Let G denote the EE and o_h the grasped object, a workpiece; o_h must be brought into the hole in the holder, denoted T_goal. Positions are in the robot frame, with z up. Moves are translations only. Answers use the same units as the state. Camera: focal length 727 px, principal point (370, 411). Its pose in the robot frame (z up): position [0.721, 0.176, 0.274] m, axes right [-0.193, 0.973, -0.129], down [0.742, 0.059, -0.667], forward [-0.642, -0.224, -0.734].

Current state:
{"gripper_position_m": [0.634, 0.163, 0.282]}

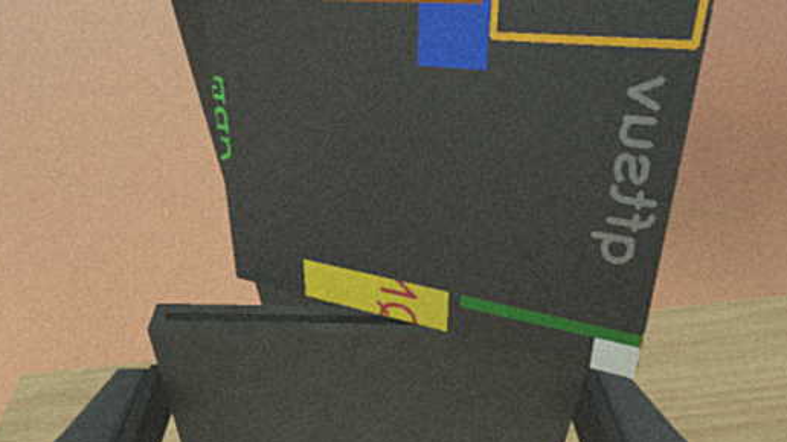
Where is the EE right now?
[0.634, 0.163, 0.282]
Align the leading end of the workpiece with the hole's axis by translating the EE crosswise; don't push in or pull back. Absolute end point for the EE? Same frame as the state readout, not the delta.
[0.628, 0.157, 0.282]
